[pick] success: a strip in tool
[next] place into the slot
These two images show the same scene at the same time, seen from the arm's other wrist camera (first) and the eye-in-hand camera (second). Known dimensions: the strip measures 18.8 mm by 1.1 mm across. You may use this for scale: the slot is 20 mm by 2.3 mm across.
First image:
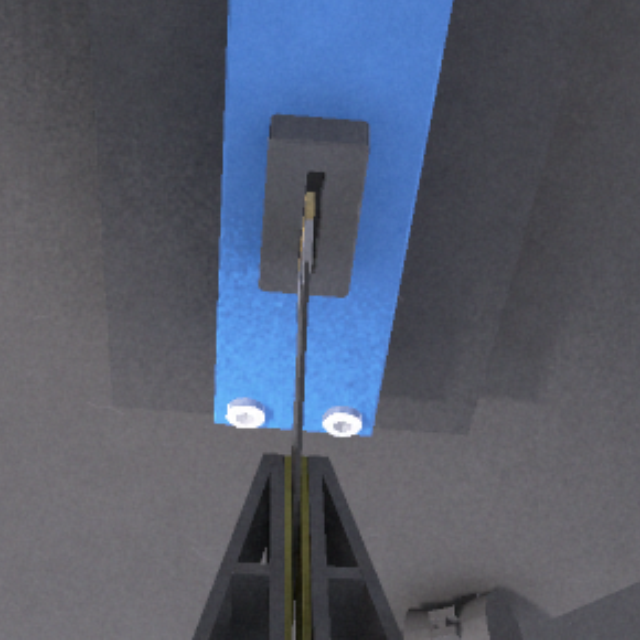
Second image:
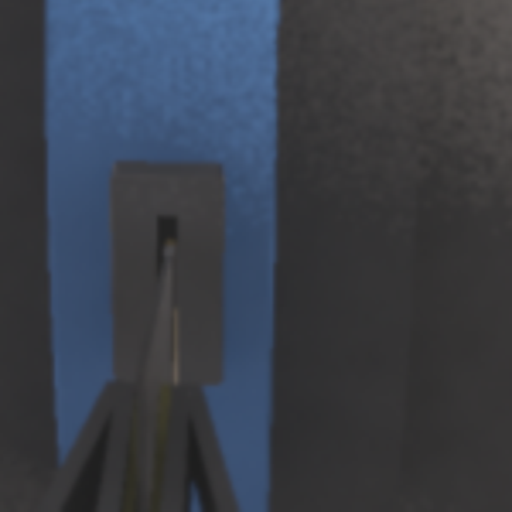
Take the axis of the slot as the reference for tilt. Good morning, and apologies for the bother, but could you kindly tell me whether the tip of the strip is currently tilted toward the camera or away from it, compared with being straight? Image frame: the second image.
Away
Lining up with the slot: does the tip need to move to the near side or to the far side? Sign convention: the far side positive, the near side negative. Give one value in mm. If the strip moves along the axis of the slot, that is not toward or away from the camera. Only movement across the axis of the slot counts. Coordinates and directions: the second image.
-2.2
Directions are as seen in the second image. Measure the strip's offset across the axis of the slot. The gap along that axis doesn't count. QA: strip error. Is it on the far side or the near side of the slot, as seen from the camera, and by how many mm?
Far side, 2.2 mm
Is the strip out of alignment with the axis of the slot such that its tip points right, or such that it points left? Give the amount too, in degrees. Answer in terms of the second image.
right, 2°
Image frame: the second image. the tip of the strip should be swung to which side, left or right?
left
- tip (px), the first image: (306, 226)
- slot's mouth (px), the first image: (310, 224)
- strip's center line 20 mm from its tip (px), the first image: (300, 366)
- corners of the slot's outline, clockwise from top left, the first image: (307, 172), (324, 173), (313, 272), (297, 271)
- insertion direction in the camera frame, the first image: [0.06, -0.67, 0.74]
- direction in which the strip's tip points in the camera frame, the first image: [0.06, -0.83, 0.55]
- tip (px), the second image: (171, 311)
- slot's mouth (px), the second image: (167, 287)
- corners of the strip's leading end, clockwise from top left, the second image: (167, 239), (176, 239), (177, 380), (167, 380)
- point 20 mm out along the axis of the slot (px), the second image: (162, 370)
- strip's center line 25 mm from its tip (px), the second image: (161, 373)
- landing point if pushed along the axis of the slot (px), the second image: (172, 302)
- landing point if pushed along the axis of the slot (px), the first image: (307, 213)
